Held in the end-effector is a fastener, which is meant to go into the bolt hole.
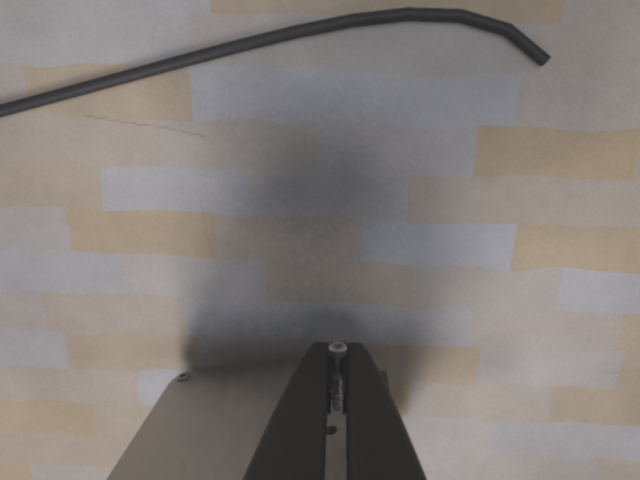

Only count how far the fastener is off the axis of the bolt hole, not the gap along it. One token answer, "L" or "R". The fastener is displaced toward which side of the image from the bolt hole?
R
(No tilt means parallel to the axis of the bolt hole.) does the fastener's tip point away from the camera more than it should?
yes
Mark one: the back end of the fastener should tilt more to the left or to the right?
left
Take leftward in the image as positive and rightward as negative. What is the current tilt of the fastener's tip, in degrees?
9.1°
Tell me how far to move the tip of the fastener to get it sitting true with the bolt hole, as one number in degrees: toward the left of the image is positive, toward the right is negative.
-9.1°
